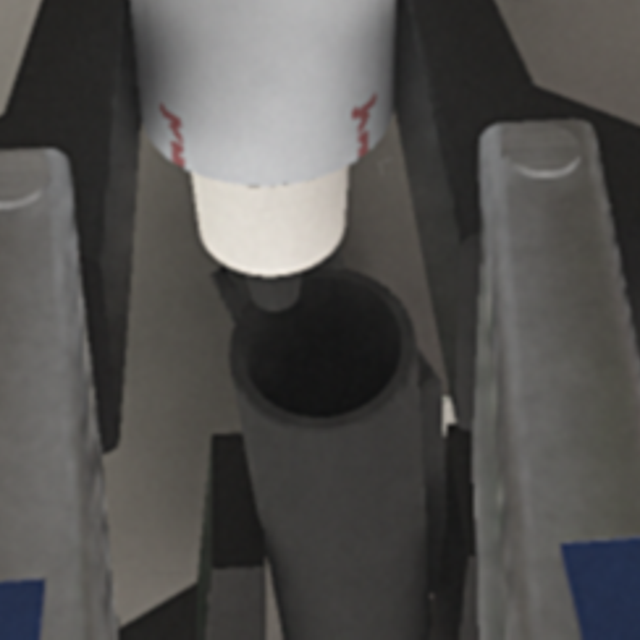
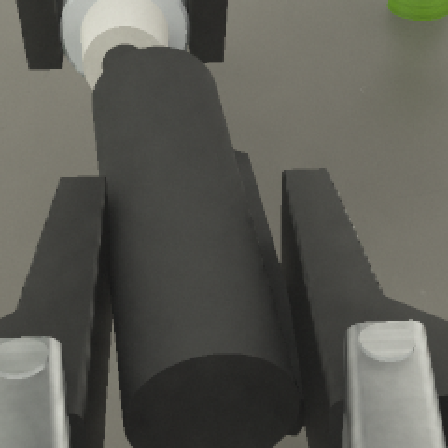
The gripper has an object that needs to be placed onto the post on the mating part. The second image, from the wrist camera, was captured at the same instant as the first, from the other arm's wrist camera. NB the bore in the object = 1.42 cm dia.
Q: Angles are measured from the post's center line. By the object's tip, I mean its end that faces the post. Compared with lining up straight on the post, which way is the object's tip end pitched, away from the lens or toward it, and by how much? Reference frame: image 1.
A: Toward the lens, 9°
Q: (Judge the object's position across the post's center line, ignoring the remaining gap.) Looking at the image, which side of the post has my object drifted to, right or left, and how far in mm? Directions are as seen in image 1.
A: Right, 4.0 mm
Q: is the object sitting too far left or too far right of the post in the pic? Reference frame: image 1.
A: too far right
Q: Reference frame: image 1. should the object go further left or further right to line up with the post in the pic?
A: further left
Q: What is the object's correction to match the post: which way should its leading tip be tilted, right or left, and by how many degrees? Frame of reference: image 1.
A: Right, 4 degrees
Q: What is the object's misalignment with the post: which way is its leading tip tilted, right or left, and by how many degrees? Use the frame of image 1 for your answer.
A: Left, 4 degrees
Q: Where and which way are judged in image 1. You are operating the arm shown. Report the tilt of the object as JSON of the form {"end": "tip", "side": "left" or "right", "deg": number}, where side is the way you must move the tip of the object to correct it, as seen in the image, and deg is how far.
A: {"end": "tip", "side": "right", "deg": 4}
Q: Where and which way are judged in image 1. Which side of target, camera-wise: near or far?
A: Near.
